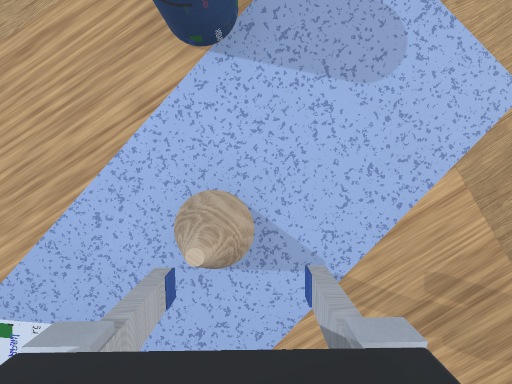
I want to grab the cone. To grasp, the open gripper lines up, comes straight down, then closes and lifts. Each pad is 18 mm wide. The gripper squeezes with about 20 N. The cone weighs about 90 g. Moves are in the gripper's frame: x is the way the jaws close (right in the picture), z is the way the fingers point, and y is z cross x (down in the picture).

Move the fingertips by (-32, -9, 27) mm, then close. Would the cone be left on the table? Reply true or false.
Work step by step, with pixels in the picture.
Open fingertips: (139, 253) and (250, 251)
Their height above the table: 76 mm
Way in: clear.
The fingers overlap it by 7 mm from their tips.
Width at the pads: 17 mm
Once gripped, the pads press on it about 20° from head-on.
Weight: about 90 g
Center of mass: (209, 235), 0 mm horizontally from the middle of where it's gripped
The pads can hold that.
Answer: false

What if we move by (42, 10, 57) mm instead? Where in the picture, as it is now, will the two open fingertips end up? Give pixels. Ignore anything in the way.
(250, 264) and (344, 263)

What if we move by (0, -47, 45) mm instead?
(191, 194) and (293, 193)

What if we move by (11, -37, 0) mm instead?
(191, 219) and (323, 217)

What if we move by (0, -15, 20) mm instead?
(183, 247) and (299, 246)
